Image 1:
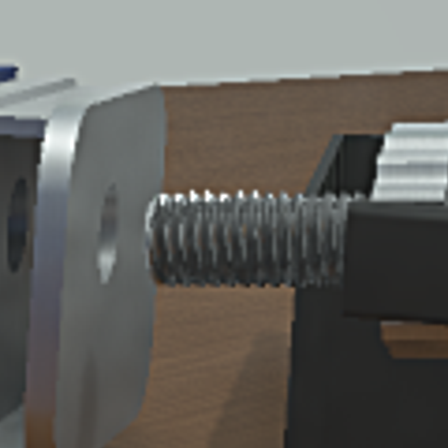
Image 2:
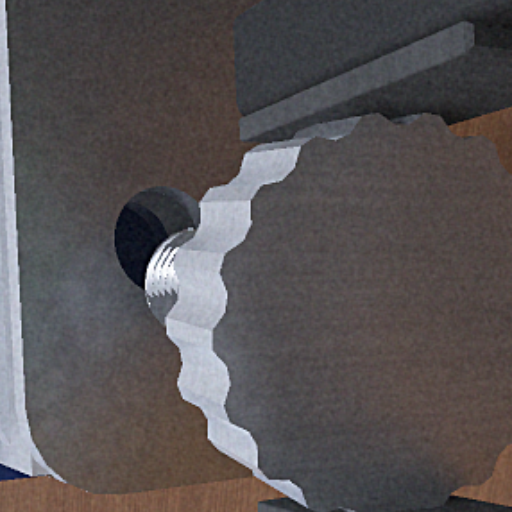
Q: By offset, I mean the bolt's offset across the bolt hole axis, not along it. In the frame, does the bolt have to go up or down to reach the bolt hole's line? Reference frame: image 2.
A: It has to go up in the frame.
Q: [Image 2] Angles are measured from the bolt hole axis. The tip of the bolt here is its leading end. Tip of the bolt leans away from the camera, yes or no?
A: Yes
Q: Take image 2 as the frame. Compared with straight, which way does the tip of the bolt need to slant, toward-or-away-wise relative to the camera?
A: Toward the camera
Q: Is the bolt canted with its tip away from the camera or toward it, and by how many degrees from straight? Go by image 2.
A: Tip away from the camera, 6.4°
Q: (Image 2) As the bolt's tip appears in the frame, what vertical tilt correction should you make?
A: Tip tilted down
